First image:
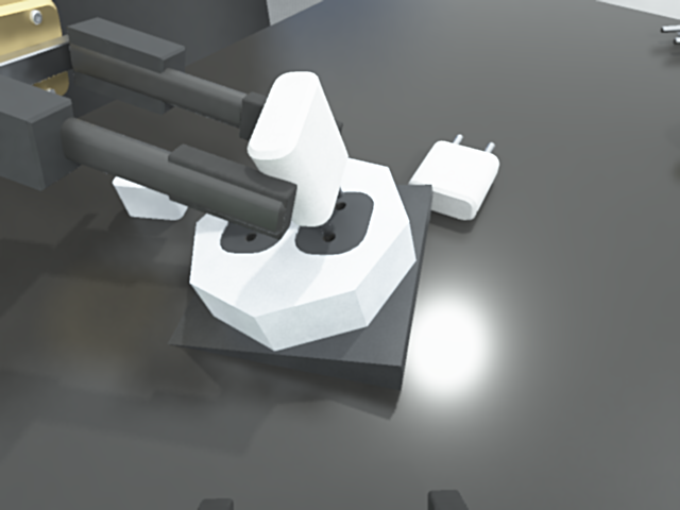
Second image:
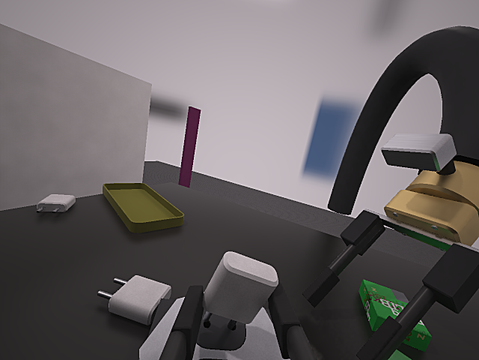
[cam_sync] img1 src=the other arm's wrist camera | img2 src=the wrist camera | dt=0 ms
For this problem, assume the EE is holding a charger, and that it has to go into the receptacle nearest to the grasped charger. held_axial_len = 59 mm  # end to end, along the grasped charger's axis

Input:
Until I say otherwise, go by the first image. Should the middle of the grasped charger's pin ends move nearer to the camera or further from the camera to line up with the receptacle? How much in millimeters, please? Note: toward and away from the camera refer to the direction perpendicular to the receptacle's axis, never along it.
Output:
1.9 mm nearer
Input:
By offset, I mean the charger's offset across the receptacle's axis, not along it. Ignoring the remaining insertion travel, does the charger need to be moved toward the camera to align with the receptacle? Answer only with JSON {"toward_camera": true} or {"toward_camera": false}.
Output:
{"toward_camera": true}
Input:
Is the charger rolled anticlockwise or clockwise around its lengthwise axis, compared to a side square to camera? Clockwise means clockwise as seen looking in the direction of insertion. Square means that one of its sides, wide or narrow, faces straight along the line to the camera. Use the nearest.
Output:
Clockwise
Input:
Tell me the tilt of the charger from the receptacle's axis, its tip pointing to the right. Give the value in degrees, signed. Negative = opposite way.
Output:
5.5
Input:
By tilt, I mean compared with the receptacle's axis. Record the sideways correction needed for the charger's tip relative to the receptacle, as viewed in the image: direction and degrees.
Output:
Left, 5.5°
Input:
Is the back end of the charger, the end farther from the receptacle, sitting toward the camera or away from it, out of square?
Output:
Toward the camera
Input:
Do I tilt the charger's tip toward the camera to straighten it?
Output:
Yes.
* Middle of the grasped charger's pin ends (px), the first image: (333, 213)
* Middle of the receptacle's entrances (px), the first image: (334, 221)
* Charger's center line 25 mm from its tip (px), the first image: (315, 175)
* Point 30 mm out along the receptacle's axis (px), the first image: (315, 163)
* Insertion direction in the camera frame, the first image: [0.23, 0.67, 0.70]
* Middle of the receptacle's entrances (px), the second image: (219, 325)
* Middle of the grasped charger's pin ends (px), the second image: (217, 323)
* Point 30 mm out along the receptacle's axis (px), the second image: (227, 297)
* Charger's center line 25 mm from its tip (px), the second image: (231, 300)
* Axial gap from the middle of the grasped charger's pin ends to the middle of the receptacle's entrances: 2.6 mm
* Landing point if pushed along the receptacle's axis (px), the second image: (217, 325)
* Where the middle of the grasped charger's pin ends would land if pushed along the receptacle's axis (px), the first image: (335, 217)
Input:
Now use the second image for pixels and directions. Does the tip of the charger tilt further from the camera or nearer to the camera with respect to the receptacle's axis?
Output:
Nearer
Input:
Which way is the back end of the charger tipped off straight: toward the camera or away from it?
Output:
The back end is tipped away from the camera.
